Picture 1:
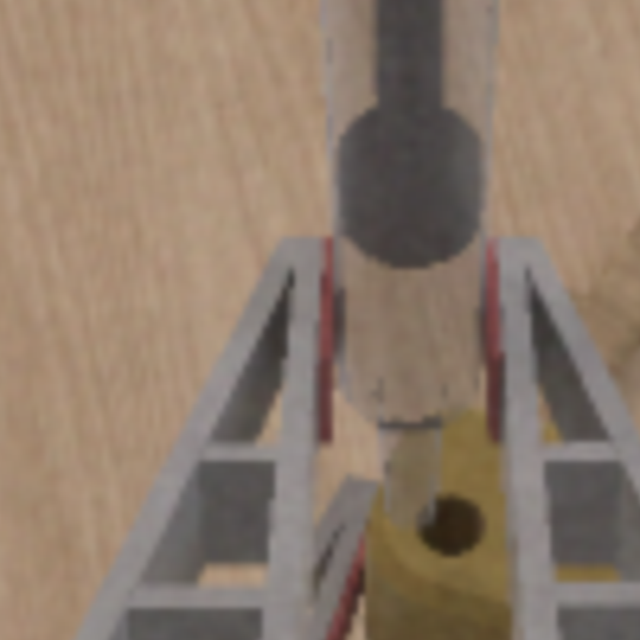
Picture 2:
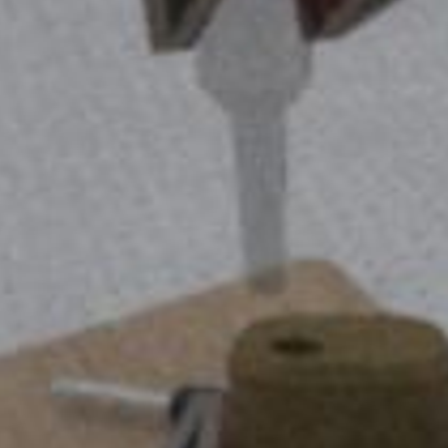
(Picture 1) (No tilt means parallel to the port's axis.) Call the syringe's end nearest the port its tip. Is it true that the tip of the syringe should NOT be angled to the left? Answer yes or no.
no

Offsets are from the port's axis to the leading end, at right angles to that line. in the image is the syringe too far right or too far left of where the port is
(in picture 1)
too far left

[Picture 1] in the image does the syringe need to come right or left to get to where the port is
right

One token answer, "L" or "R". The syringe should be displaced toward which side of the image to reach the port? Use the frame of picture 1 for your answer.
R

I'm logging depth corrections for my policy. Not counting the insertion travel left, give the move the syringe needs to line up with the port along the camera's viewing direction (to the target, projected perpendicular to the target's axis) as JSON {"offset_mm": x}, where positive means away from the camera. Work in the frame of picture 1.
{"offset_mm": 2.7}

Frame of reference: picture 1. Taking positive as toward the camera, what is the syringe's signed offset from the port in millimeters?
+2.7 mm
